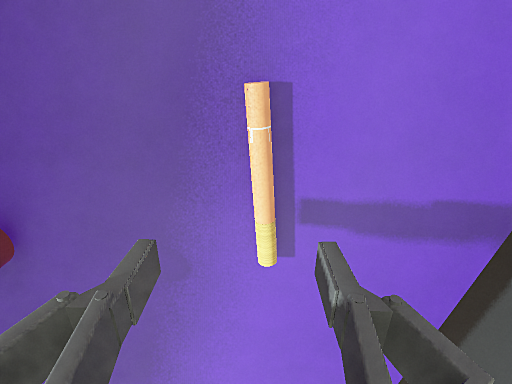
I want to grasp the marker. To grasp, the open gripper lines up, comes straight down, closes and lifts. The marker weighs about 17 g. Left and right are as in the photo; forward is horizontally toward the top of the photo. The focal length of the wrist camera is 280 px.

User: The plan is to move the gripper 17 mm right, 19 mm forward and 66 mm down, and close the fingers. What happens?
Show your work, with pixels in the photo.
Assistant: Open fingertips: (206, 179) and (324, 181)
Their height above the table: 6 mm
Way in: clear.
The fingers overlap it by 10 mm from their tips.
Width at the pads: 16 mm
Once gripped, the pads press on it head-on.
Weight: about 17 g
Center of mass: (262, 184), 2 mm horizontally from the middle of where it's gripped
The pads can hold that.
Answer: It's held firmly, and lifts cleanly.

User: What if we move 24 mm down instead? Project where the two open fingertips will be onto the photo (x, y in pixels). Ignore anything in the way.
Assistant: (171, 232) and (308, 234)

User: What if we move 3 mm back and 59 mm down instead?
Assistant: (184, 210) and (300, 211)

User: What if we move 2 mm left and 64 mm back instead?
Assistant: (169, 336) and (304, 337)

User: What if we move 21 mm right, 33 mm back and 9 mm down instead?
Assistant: (203, 289) and (342, 291)
